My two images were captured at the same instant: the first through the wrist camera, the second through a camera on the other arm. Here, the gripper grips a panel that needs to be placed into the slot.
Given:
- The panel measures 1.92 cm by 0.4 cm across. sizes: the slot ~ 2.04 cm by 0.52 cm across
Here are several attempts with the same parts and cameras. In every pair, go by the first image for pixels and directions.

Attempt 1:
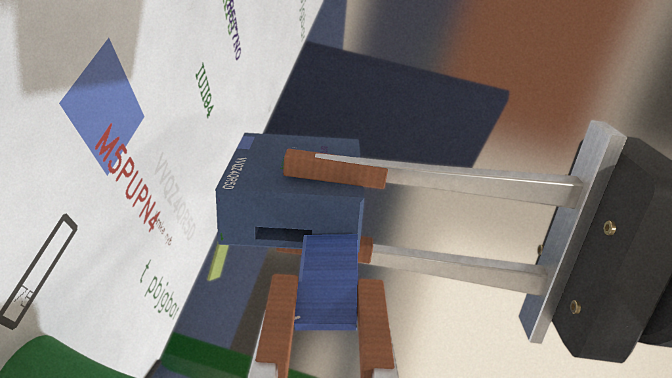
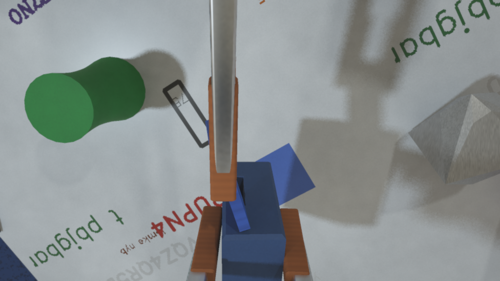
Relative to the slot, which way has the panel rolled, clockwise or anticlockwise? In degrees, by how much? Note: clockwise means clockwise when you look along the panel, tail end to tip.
Anticlockwise, 7°
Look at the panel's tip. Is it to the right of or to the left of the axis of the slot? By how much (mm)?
Right, 17 mm

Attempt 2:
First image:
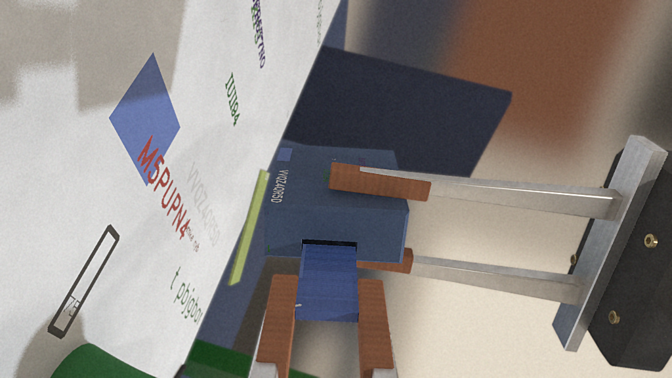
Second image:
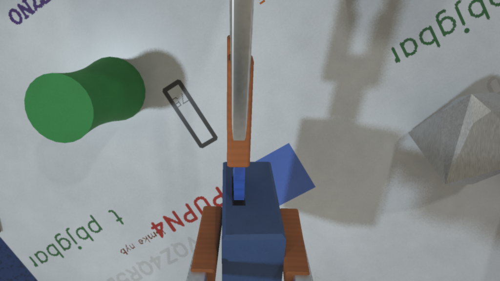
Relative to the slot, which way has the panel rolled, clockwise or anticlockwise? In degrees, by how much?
0°
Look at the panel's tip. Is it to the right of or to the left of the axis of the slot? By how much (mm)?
0 mm
